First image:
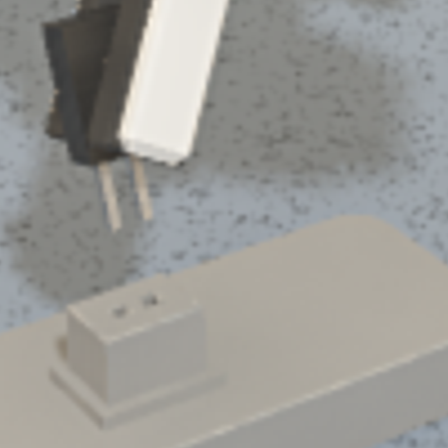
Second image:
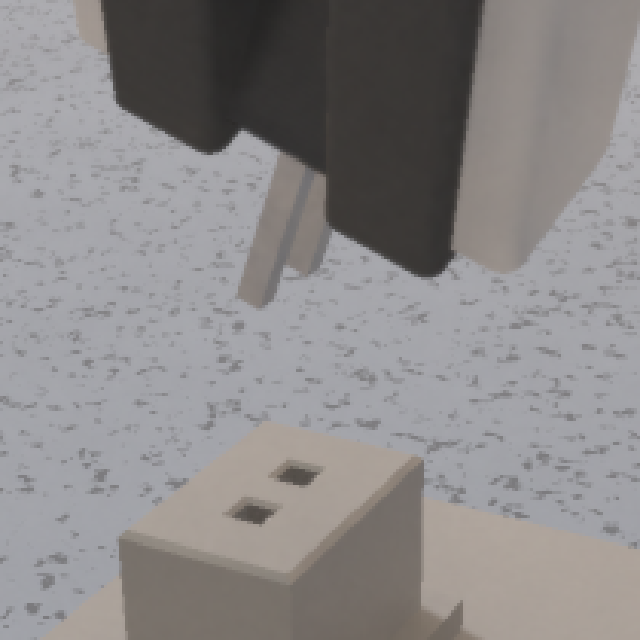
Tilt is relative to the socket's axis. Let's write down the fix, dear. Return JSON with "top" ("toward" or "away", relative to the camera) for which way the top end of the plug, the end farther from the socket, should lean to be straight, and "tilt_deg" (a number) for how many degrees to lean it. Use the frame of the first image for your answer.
{"top": "toward", "tilt_deg": 17.3}
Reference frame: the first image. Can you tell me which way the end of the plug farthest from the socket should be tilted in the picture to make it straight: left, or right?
Right
